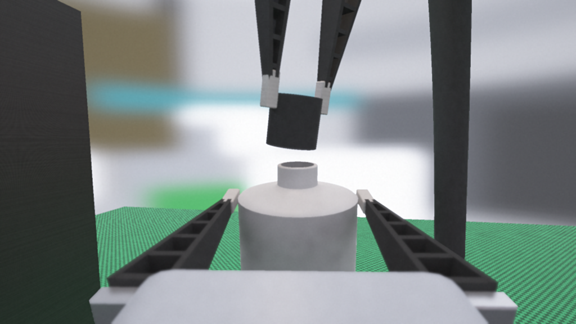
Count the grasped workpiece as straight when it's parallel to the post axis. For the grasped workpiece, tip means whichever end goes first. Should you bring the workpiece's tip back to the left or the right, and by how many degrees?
The right, 7°
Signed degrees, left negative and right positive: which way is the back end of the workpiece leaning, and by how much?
+7°
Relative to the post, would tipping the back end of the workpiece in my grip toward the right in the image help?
No
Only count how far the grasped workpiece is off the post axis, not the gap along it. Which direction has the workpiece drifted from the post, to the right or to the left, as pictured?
It has drifted to the left.
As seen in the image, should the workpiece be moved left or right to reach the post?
Right
